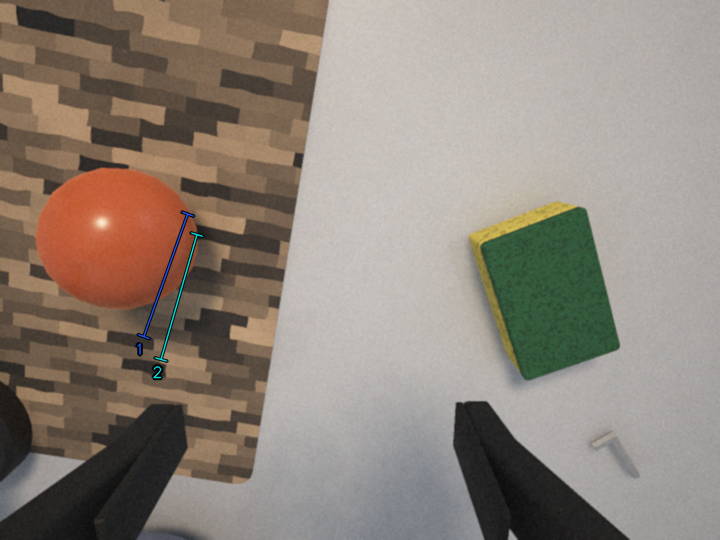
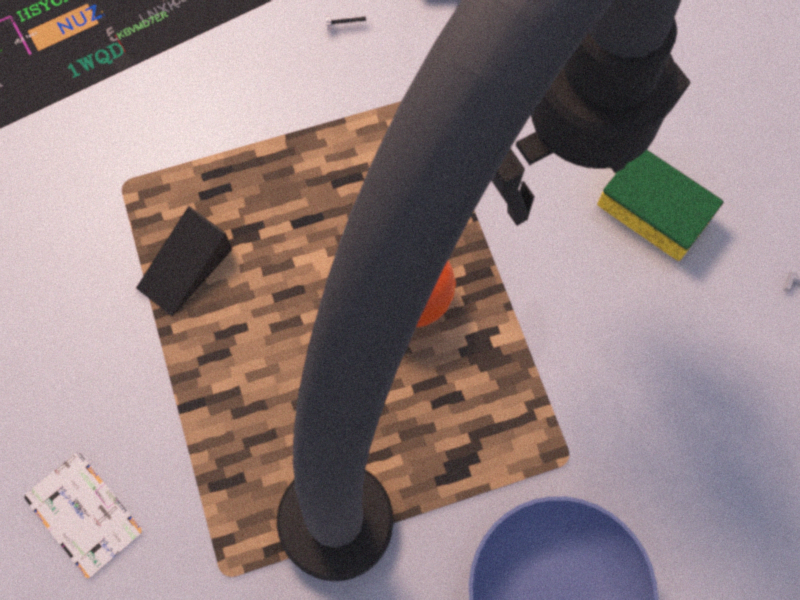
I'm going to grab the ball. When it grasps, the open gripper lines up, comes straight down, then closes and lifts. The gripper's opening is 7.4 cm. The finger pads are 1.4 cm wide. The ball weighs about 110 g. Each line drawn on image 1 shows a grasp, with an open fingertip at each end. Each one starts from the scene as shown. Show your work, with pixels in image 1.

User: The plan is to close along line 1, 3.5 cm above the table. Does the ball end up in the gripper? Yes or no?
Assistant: Open fingertips: (143, 336) and (187, 214)
Way in: a finger hits the ball at (163, 211).
Answer: No

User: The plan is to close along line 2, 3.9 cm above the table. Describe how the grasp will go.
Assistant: Open fingertips: (161, 359) and (196, 234)
Way in: a finger hits the ball at (177, 232).
Answer: A finger hits the ball on the way in.
